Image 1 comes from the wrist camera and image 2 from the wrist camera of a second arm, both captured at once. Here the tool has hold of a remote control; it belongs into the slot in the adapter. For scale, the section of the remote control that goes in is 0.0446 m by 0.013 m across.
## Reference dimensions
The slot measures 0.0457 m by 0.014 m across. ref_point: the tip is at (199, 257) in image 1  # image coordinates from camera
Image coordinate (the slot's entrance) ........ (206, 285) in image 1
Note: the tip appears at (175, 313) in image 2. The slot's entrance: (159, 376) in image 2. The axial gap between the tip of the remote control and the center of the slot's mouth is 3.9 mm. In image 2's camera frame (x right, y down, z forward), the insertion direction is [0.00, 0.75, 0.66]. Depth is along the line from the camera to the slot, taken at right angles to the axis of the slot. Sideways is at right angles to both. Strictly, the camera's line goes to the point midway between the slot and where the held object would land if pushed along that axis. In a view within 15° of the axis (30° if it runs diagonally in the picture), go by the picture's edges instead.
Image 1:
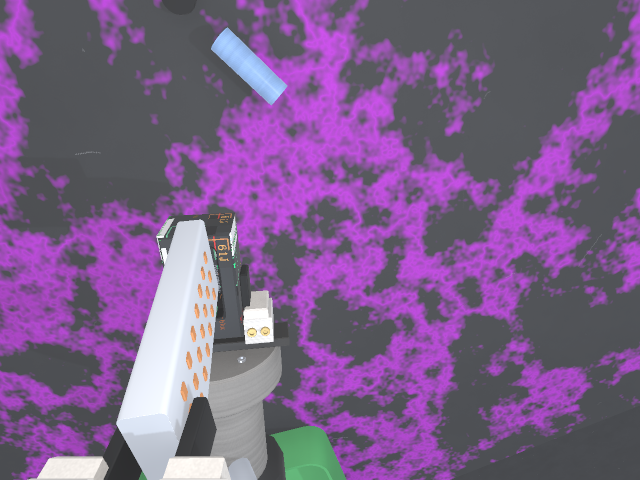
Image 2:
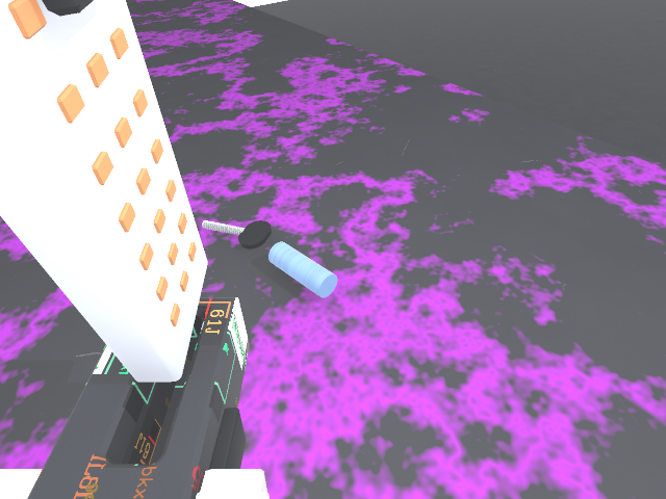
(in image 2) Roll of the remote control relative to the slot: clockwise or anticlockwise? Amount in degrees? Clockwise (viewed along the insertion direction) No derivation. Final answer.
1.9° anticlockwise
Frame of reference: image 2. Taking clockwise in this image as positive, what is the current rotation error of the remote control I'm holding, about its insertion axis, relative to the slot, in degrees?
-1.9°
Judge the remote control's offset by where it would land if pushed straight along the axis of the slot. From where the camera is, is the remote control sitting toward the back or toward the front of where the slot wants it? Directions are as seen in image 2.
back
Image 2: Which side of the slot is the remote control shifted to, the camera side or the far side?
The far side, 16 mm.
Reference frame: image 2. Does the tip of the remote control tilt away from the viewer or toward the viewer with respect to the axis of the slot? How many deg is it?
7.2° away
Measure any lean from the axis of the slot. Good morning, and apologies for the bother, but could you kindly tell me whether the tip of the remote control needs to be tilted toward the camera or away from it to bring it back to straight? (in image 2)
Toward
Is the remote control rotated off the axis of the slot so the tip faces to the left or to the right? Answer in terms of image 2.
right
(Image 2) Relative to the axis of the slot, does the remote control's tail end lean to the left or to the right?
left
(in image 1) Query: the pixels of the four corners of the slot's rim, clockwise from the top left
(186, 249), (214, 248), (224, 318), (199, 320)
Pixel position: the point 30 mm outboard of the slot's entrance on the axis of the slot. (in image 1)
(197, 319)
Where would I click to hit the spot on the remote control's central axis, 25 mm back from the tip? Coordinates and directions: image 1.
(193, 288)
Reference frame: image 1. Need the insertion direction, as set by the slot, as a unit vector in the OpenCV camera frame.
[-0.12, -0.43, 0.89]
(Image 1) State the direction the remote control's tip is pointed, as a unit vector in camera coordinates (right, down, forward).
[-0.16, -0.54, 0.83]
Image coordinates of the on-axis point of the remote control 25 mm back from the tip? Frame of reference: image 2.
(151, 263)
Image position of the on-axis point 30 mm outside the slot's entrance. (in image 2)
(122, 308)
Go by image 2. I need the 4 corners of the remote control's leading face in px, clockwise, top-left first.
(171, 259), (208, 259), (180, 381), (133, 382)
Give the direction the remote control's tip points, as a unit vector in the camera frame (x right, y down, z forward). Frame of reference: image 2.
[-0.04, 0.66, 0.75]
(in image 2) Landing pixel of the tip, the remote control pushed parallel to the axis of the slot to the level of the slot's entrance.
(178, 321)
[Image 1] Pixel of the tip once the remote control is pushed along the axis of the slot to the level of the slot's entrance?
(200, 254)
